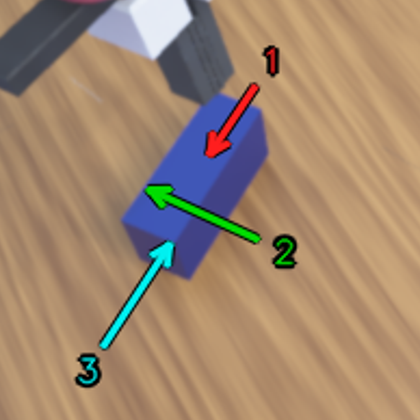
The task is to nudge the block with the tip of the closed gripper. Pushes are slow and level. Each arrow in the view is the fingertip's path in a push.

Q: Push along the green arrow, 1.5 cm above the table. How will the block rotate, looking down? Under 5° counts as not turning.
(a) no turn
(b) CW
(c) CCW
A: b
